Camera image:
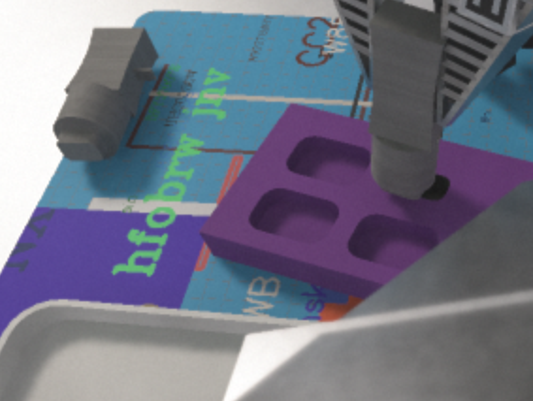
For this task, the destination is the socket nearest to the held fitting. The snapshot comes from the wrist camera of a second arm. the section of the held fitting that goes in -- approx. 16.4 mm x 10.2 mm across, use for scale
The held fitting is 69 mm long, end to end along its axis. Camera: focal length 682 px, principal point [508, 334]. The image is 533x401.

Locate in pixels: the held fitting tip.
[402, 187]

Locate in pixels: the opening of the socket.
[423, 184]

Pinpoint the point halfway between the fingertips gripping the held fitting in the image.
[410, 105]

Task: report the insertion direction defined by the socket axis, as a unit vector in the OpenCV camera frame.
[-0.01, 0.51, 0.86]

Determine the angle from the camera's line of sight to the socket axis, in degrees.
43.2°

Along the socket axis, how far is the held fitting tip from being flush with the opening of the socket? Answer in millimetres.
2 mm

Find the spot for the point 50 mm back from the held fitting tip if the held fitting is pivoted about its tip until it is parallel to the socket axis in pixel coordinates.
[382, 78]

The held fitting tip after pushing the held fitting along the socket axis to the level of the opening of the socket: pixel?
[403, 189]

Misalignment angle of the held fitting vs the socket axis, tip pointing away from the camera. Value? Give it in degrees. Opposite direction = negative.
-1.4

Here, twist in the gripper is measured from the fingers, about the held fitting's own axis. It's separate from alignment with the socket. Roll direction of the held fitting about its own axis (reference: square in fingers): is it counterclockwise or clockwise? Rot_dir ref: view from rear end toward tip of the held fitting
Counterclockwise
